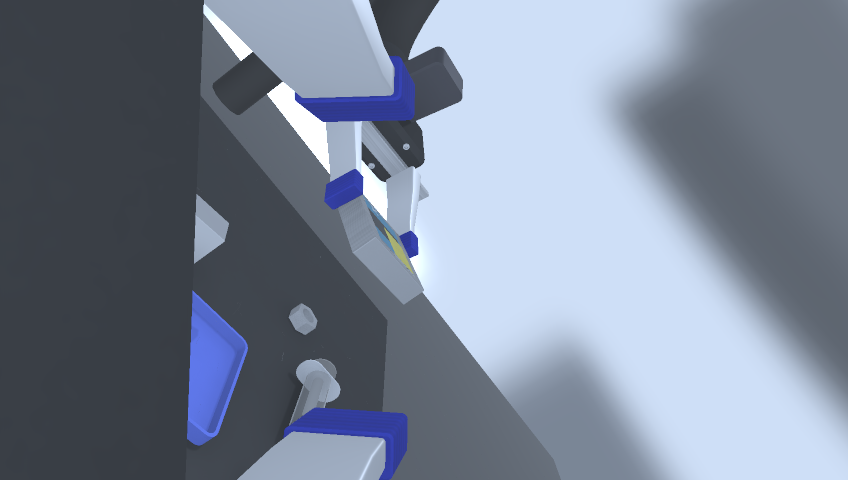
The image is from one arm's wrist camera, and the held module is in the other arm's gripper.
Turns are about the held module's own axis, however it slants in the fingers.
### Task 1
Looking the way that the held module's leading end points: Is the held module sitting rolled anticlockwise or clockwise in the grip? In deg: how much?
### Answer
2 degrees anticlockwise

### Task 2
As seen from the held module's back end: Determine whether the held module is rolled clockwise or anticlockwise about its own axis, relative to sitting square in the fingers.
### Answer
Anticlockwise
